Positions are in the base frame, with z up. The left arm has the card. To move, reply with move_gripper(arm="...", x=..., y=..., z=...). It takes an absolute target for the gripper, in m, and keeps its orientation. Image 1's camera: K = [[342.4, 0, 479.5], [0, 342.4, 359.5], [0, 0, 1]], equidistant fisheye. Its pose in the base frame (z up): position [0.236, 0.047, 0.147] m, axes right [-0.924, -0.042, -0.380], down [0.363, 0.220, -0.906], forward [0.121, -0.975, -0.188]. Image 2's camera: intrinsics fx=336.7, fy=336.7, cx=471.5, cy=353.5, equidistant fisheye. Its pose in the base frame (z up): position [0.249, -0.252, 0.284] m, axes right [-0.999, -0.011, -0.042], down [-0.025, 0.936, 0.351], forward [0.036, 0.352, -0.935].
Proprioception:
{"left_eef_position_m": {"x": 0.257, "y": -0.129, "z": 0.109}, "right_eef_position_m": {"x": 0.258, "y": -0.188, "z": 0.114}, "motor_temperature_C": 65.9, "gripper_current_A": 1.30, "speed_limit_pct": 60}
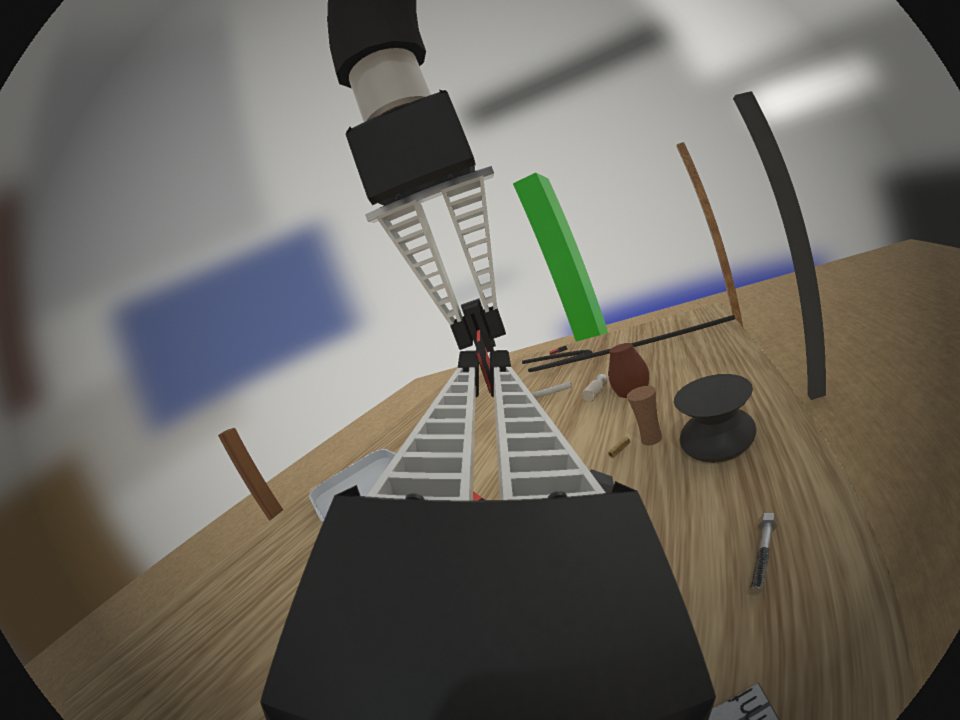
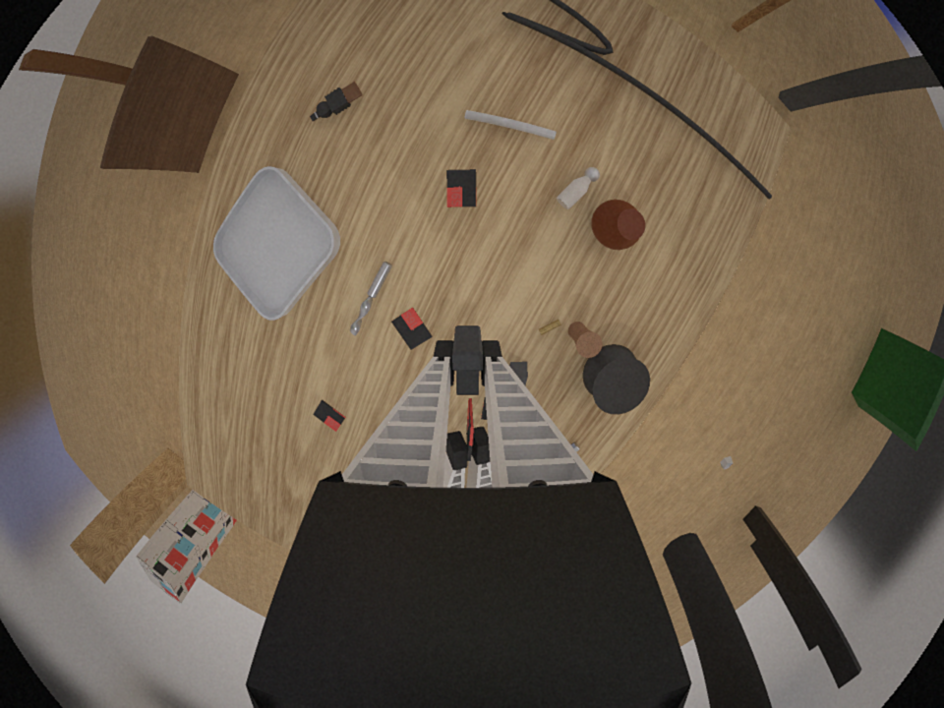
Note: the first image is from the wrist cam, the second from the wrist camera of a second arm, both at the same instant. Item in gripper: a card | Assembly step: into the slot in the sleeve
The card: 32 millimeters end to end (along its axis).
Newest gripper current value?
1.30 A
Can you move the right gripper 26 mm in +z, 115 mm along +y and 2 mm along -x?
move_gripper(arm="right", x=0.256, y=-0.073, z=0.140)
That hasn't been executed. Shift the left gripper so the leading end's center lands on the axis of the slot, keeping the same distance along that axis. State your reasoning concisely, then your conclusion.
Now at {"x": 0.257, "y": -0.129, "z": 0.109}
Move by {"x": 0.002, "y": 0.001, "z": 0.006}
x: 0.257 + 0.002 = 0.259
y: -0.129 + 0.001 = -0.128
z: 0.109 + 0.006 = 0.115
Answer: move_gripper(arm="left", x=0.259, y=-0.128, z=0.115)
